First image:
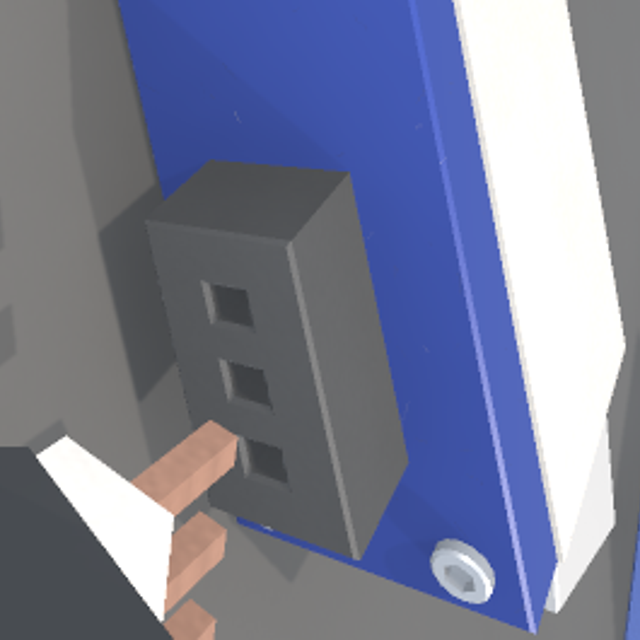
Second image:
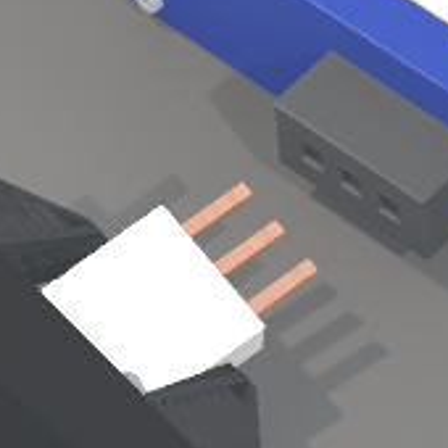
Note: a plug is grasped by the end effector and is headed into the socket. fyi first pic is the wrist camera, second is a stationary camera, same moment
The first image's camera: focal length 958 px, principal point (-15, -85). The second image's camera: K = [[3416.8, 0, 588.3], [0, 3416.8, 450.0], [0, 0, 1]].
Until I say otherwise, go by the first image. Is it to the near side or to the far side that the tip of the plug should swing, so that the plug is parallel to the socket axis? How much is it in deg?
Near side, 6°
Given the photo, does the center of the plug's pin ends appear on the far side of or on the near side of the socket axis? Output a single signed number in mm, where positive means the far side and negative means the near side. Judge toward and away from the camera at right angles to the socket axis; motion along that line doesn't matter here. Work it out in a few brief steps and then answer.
The first image: tip at (211, 533), socket at (245, 386)
The second image: tip at (279, 228), socket at (349, 182)
Let g be the gap along the axis, d the offset away from the first image's camera, and s the offset to the right in the first image
s ≈ 4.3 mm
In the first image it looks 10.1 mm out along the axis: 0.73 g + 0.68 d - 0.02 s = 10.1
In the second image it looks -2.1 mm across the axis (down is positive): 0.99 d + 0.15 s = -2.1
Solving: g = 16.5 mm, d = -2.8 mm
So: -2.8
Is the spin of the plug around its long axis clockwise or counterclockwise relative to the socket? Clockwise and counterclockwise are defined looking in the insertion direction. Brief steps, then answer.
Across its tip, its midline runs from (198, 524) to (224, 543)
Matched to the socket, that would run from (198, 527) to (224, 539)
So it's rolled about 15° clockwise
So: Clockwise
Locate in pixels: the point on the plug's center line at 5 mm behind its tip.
(173, 569)
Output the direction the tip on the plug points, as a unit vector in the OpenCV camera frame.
[0.72, -0.08, 0.68]
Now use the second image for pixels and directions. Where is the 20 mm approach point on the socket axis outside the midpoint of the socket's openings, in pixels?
(264, 261)
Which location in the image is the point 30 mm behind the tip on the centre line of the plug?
(124, 339)
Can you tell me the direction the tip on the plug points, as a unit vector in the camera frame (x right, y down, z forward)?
[0.75, -0.58, 0.31]
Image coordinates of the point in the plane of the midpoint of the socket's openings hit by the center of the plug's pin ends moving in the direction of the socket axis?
(349, 163)
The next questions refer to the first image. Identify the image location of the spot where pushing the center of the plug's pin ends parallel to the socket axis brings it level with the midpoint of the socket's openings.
(298, 403)
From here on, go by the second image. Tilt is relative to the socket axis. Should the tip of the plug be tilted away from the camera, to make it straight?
Yes
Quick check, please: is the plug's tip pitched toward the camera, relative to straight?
Yes
